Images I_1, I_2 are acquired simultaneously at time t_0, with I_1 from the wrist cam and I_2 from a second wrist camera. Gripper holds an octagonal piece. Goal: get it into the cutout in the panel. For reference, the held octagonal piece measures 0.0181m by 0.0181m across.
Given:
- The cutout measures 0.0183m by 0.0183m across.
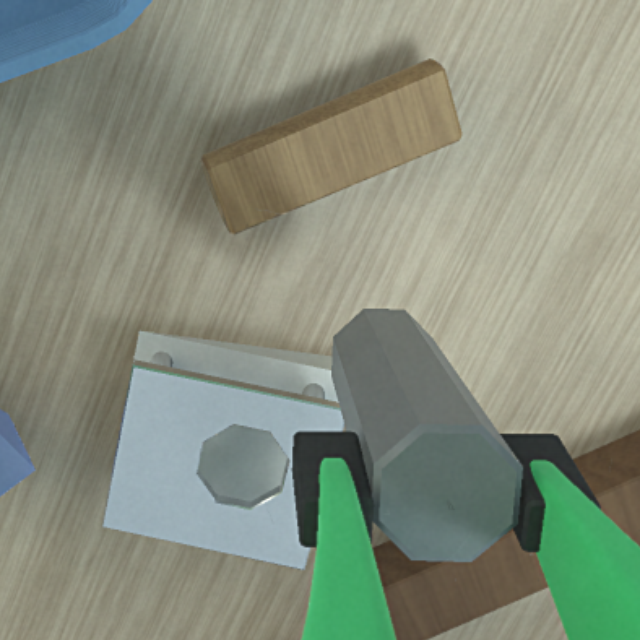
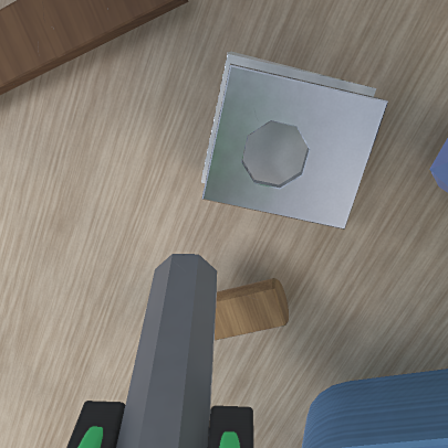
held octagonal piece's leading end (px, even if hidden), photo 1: [380, 356]
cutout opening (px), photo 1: [242, 467]
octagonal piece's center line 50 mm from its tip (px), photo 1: [416, 431]
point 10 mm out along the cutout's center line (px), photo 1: [241, 487]
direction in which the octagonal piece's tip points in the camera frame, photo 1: [0.10, -0.29, 0.95]
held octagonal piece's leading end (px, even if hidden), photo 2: [186, 279]
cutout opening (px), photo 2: [275, 155]
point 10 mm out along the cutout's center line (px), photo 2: [278, 164]
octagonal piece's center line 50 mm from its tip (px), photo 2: [171, 392]
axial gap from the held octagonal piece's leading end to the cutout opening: 18.5 mm
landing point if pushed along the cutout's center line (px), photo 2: [189, 255]
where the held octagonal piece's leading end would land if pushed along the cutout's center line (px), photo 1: [373, 325]
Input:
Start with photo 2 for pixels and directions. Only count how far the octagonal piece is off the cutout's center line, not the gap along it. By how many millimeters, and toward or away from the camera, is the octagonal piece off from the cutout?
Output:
30.5 mm away from the camera.
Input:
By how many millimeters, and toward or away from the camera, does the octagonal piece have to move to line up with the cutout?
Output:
30.5 mm toward the camera.
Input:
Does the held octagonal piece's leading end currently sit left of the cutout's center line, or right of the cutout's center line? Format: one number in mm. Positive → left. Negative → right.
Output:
27.4
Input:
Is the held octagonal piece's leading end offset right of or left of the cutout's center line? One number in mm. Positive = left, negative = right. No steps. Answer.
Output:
27.4
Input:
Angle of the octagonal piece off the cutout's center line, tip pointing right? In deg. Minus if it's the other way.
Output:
1.3
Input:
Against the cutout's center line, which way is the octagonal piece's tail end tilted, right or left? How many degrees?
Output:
left, 1.3°
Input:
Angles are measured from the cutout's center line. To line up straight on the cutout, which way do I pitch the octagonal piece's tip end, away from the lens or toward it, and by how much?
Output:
Away from the lens, 6.3°
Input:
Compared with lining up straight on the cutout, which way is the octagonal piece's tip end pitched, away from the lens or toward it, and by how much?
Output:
Toward the lens, 6.3°
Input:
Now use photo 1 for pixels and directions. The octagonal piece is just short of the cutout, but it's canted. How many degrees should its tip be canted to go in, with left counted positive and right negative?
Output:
-1.6°
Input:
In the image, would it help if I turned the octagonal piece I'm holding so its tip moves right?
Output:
Yes
